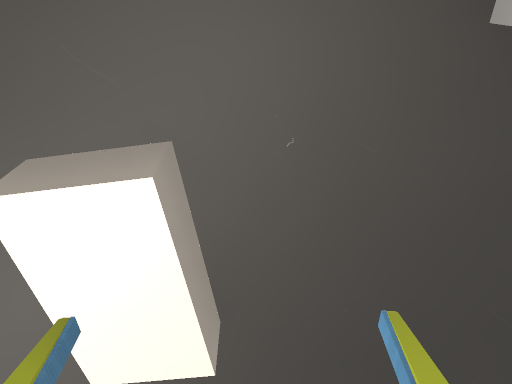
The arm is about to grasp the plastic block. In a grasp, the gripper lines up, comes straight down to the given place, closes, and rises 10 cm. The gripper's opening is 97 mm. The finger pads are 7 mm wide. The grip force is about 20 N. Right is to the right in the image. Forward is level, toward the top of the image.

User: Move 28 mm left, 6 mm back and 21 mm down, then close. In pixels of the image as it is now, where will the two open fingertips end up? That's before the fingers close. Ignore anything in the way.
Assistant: [33, 289] and [285, 283]

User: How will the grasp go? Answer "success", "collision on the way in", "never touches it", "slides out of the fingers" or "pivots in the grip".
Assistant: success
